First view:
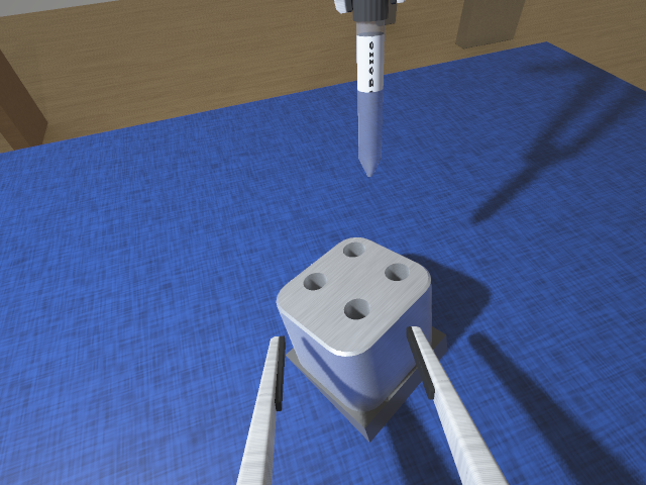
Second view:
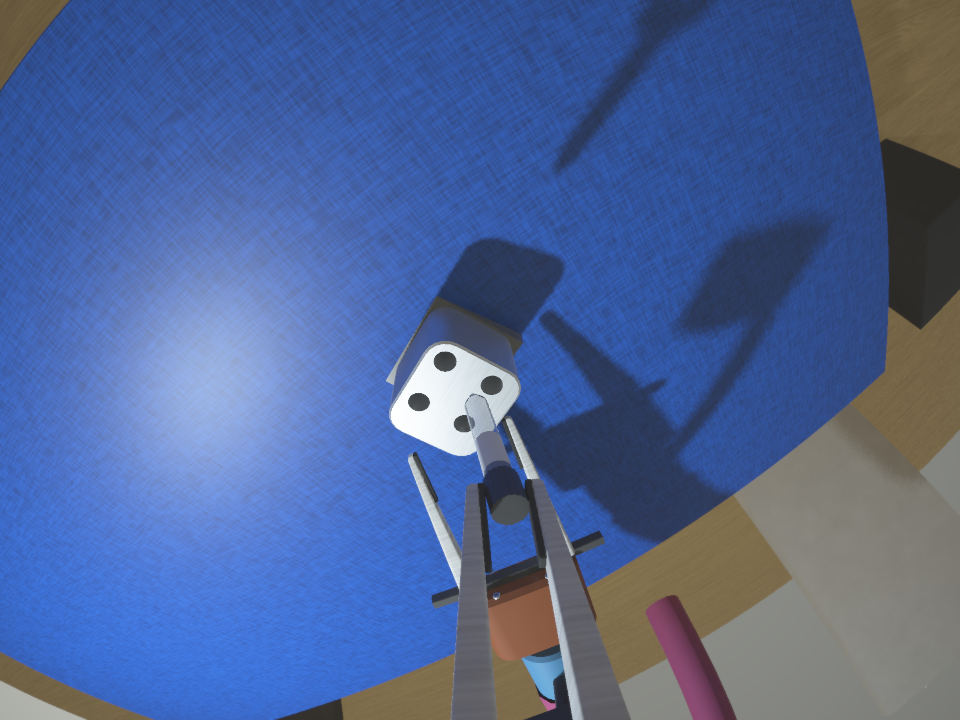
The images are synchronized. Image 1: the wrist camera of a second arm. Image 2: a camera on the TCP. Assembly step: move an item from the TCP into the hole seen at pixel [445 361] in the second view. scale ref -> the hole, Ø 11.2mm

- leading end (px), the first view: [370, 175]
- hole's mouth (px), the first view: [354, 249]
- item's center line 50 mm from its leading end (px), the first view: [370, 46]
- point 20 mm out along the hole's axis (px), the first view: [348, 217]
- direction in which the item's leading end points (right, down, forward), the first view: [0.07, 0.80, 0.59]
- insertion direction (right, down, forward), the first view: [0.19, 0.76, 0.62]
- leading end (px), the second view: [473, 395]
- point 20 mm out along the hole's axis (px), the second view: [445, 382]
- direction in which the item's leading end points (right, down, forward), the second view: [-0.15, -0.39, 0.91]
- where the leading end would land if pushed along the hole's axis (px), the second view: [469, 352]
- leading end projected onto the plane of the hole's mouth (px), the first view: [379, 244]

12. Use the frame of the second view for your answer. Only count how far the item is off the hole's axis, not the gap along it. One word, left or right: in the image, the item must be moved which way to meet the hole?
left

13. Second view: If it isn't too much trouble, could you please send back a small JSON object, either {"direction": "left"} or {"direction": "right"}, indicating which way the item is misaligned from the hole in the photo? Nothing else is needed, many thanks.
{"direction": "right"}

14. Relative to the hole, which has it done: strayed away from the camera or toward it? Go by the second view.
toward

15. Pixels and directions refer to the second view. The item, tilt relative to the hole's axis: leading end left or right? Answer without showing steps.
left

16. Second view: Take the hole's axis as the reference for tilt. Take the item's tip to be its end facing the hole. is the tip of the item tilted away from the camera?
yes

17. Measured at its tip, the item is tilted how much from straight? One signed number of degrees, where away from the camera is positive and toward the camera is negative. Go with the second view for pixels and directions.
+4°

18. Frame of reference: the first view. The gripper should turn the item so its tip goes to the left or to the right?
So the tip goes to the right.
